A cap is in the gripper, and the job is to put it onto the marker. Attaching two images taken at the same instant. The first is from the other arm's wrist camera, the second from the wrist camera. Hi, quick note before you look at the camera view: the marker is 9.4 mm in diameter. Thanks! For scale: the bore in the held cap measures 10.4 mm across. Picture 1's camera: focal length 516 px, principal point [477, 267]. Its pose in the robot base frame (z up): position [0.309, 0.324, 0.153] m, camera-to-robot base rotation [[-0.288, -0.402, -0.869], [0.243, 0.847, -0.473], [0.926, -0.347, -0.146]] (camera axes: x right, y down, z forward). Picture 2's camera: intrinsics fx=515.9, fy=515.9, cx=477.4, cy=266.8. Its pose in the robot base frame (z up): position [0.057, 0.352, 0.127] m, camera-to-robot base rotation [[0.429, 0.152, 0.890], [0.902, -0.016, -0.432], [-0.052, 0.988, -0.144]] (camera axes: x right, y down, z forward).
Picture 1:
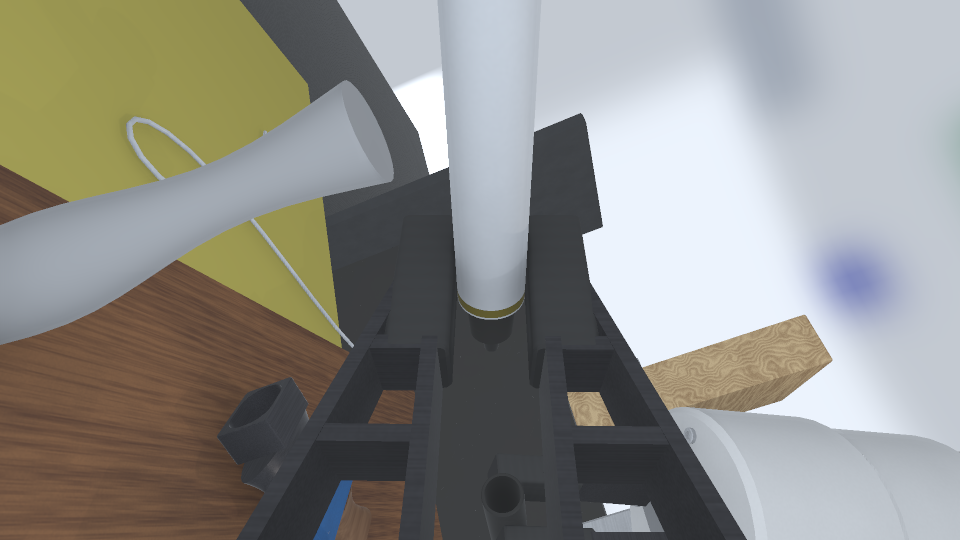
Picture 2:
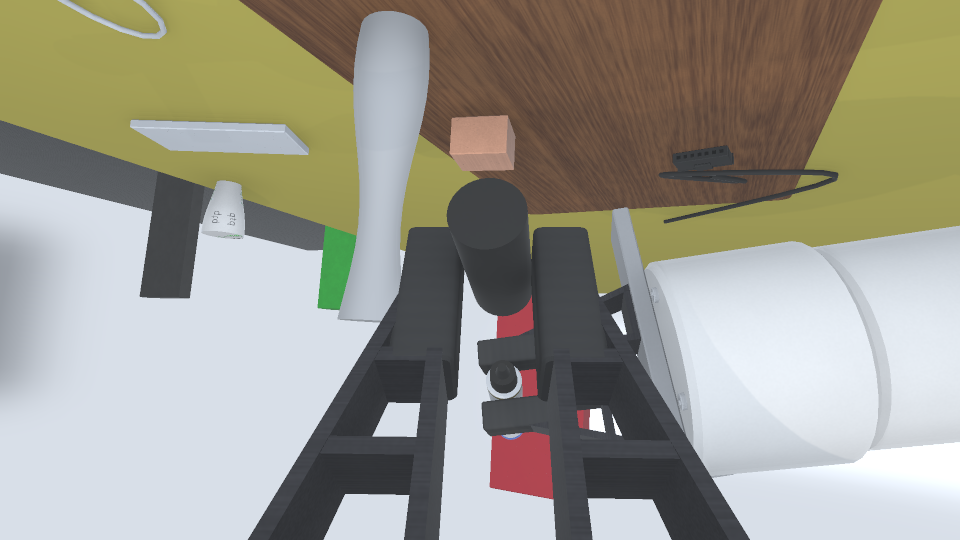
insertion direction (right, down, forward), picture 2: [0.09, 0.47, 0.88]
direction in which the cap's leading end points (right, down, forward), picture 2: [0.12, 0.40, 0.91]
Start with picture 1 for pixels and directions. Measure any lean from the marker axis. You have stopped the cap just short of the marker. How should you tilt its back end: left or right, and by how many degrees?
Left, 5°
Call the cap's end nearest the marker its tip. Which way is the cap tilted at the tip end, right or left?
Left
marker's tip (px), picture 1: [491, 346]
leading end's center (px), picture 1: [502, 494]
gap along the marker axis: 62.5 mm
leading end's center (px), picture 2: [503, 288]
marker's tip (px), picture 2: [501, 367]
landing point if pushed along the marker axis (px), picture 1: [505, 357]
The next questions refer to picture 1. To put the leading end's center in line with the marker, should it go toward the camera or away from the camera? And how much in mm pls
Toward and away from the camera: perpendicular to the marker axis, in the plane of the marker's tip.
away, 2.8 mm
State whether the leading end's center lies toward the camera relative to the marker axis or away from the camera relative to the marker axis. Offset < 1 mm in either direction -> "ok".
toward
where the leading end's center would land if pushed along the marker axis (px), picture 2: [511, 375]
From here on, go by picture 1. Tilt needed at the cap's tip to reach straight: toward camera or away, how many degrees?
Away, 2°
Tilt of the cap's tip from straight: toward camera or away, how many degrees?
Toward, 2°
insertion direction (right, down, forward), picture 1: [-0.02, -0.74, -0.68]
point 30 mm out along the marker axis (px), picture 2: [496, 333]
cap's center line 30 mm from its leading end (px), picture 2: [488, 218]
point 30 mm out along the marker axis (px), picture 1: [491, 423]
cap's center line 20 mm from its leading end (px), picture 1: [506, 519]
